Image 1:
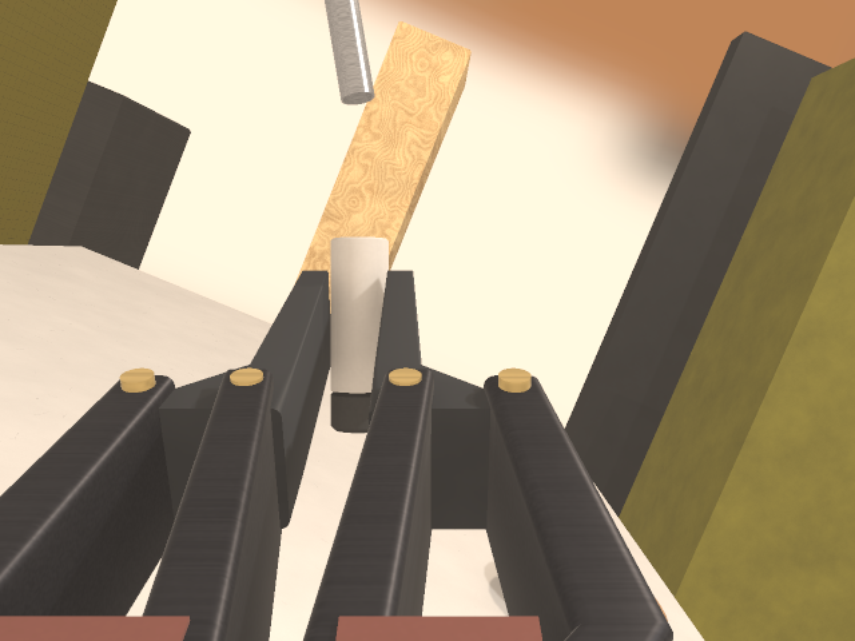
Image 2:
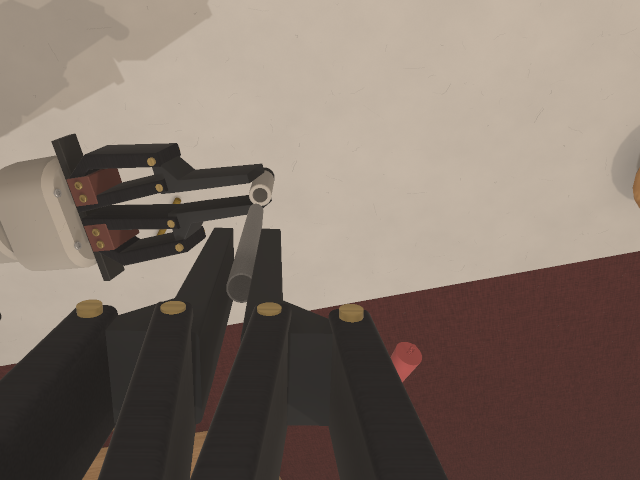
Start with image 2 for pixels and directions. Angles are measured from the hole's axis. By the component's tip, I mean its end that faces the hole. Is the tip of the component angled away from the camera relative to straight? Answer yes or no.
yes
